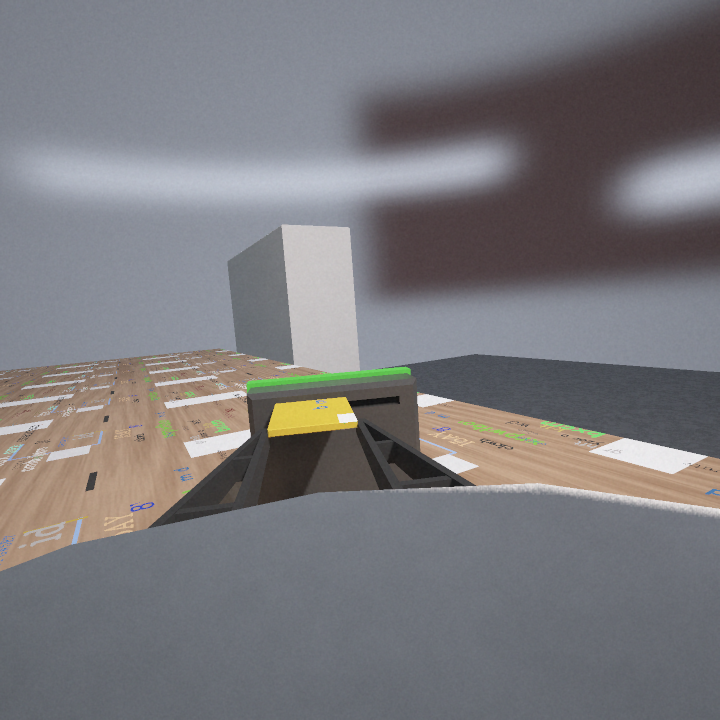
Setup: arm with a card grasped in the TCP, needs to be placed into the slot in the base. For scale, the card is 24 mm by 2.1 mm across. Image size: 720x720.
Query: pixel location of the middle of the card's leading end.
(311, 403)
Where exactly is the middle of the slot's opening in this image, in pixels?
(365, 403)
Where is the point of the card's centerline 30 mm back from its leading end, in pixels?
(313, 426)
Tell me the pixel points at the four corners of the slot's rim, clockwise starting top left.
(330, 402), (399, 395), (399, 404), (330, 411)
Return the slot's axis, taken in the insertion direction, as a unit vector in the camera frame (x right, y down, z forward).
[-0.14, -0.11, 0.98]
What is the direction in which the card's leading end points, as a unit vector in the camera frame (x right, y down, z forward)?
[-0.14, -0.11, 0.98]
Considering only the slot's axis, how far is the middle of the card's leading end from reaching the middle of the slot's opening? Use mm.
2.0 mm
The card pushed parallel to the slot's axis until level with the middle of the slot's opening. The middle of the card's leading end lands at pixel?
(310, 402)
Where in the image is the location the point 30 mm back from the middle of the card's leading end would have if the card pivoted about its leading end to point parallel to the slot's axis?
(314, 426)
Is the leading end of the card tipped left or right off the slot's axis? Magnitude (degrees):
right, 1°
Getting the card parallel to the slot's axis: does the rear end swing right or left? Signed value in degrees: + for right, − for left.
1
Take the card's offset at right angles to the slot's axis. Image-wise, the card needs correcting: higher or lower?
Lower
